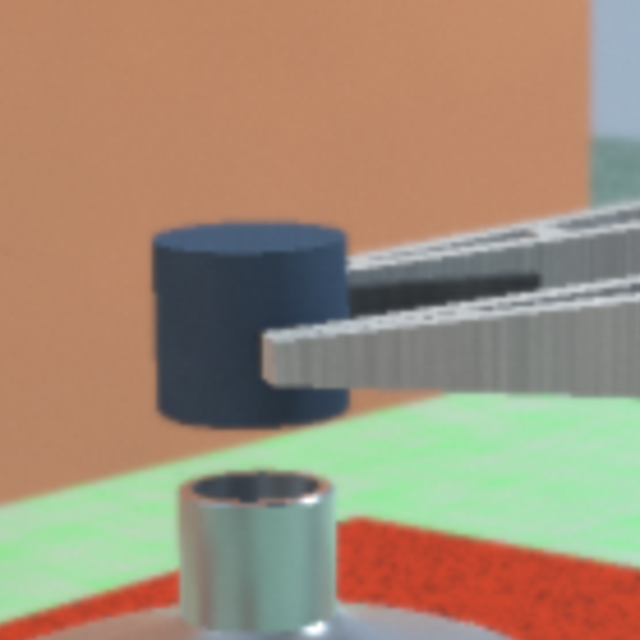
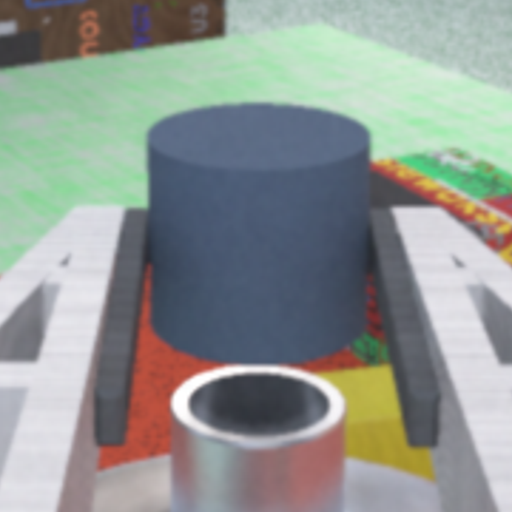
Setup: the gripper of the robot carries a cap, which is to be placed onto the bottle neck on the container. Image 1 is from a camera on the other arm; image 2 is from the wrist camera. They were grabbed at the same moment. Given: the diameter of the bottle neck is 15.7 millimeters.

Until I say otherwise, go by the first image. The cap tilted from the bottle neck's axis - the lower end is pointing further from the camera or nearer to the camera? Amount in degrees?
Further, 0.1°
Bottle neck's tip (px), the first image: (255, 486)
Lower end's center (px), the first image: (253, 409)
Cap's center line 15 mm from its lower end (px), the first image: (250, 258)
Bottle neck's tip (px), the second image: (258, 402)
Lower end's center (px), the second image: (257, 321)
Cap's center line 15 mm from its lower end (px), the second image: (258, 158)
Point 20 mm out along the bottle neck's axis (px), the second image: (260, 189)
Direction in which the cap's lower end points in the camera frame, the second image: [0.00, 0.96, 0.30]
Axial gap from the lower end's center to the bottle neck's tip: 8 mm
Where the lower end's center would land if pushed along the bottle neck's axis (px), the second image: (257, 402)
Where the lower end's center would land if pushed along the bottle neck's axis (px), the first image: (255, 486)
